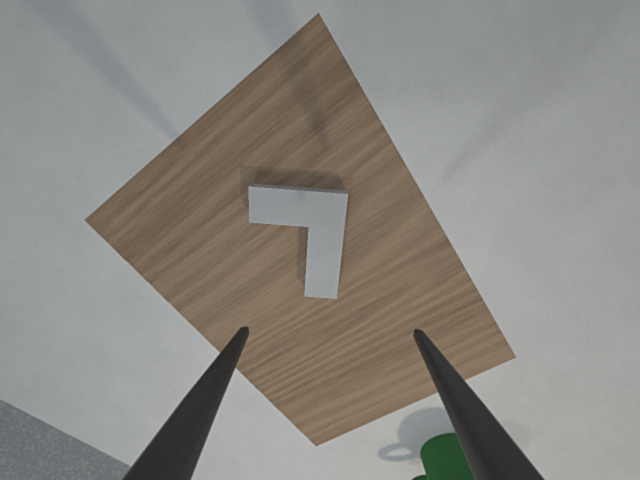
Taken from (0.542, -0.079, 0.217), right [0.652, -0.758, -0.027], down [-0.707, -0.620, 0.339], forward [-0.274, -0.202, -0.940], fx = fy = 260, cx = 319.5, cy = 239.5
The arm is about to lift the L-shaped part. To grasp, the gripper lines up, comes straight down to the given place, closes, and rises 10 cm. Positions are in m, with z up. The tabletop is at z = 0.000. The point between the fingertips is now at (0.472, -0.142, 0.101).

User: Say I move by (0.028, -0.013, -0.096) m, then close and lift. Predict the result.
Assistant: A finger hits the L-shaped part on the way in.

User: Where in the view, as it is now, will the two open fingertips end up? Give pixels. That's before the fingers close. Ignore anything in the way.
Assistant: (310, 245) and (413, 246)

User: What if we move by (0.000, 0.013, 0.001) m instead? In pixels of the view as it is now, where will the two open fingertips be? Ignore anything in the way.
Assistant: (228, 318) and (396, 320)

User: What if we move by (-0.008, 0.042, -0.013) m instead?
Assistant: (187, 283) and (343, 284)

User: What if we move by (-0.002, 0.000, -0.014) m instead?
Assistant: (254, 316) and (404, 318)

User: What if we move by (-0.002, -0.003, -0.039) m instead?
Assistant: (266, 297) and (396, 298)

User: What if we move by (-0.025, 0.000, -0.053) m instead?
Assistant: (250, 304) and (366, 305)

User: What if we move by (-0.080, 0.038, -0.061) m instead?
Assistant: (176, 315) and (284, 316)

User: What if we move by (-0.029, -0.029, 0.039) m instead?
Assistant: (239, 460) and (435, 466)

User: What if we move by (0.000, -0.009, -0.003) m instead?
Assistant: (264, 335) and (422, 337)
